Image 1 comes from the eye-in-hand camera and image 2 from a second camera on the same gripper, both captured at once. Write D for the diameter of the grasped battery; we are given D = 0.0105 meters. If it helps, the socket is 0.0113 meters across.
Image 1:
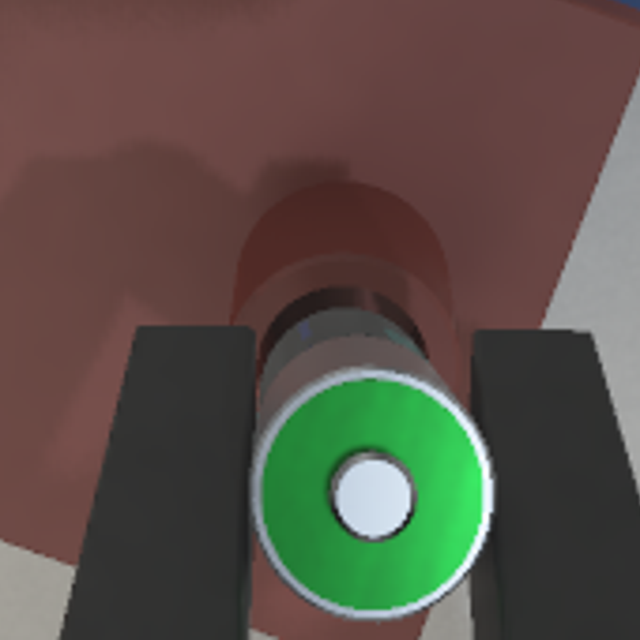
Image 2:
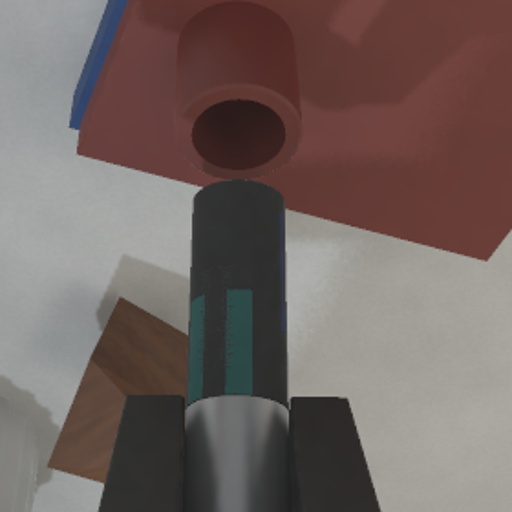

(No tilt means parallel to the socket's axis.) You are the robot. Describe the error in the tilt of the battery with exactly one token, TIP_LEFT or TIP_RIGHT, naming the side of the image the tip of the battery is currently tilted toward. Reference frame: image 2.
TIP_RIGHT
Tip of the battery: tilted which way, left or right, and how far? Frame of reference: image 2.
2° to the right
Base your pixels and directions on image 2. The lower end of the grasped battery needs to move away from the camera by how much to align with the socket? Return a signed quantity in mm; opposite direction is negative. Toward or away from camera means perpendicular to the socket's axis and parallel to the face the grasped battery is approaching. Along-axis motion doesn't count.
-1.8
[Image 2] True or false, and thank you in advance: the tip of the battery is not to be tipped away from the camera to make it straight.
False
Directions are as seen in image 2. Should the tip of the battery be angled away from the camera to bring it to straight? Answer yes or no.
yes
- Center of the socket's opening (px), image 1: (343, 370)
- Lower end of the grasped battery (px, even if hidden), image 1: (345, 395)
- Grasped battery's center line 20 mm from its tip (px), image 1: (355, 431)
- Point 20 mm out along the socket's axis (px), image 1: (344, 498)
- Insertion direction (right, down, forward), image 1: [0.00, -0.09, 1.00]
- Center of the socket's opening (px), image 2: (238, 135)
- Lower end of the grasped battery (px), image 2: (238, 200)
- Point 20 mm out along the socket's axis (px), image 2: (242, 260)
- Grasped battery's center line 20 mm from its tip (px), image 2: (237, 367)
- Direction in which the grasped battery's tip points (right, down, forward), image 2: [0.02, -0.83, 0.56]
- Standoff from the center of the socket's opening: 9.1 mm
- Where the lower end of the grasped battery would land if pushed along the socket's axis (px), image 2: (237, 146)
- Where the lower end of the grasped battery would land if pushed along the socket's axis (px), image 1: (345, 343)
